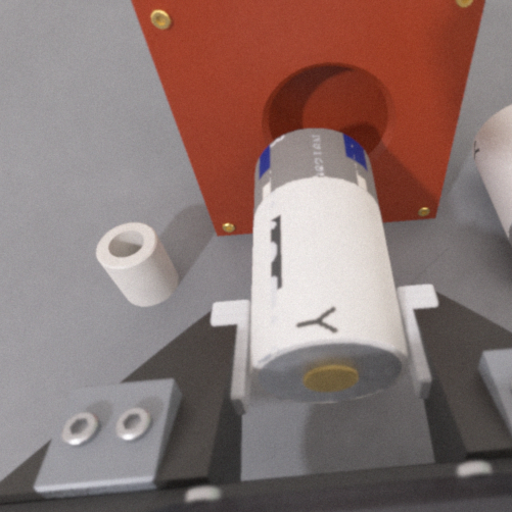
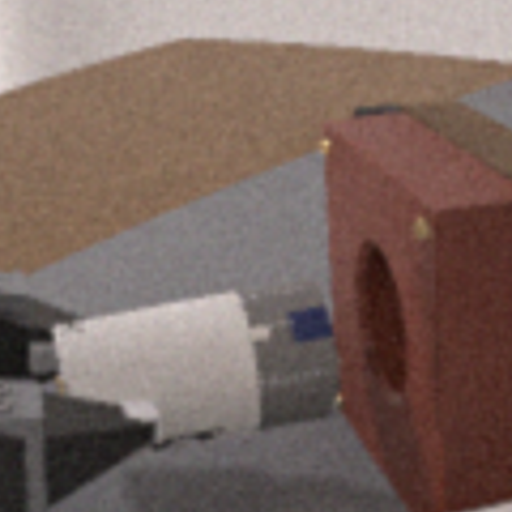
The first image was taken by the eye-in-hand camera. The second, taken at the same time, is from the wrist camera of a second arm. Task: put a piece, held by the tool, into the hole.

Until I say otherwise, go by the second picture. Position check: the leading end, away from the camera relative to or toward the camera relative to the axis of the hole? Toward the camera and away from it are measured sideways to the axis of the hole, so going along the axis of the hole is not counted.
away
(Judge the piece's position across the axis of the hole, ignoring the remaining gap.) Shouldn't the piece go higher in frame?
Yes
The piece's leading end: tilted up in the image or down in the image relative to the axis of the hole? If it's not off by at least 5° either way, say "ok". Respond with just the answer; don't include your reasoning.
ok
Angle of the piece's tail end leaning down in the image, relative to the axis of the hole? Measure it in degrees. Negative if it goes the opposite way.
0.0
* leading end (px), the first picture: (313, 176)
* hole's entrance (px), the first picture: (329, 127)
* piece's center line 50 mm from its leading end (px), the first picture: (326, 329)
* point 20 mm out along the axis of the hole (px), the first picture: (335, 173)
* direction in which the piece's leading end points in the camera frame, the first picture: [-0.08, -0.81, 0.58]
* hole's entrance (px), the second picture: (380, 321)
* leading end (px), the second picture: (321, 347)
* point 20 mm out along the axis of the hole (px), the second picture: (296, 336)
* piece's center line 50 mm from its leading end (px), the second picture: (112, 389)
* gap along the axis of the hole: 13.0 mm
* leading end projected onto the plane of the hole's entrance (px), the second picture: (373, 337)
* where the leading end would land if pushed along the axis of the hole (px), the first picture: (311, 146)
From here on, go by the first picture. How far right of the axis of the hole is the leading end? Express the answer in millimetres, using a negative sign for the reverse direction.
-6.0
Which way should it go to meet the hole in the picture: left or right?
Right
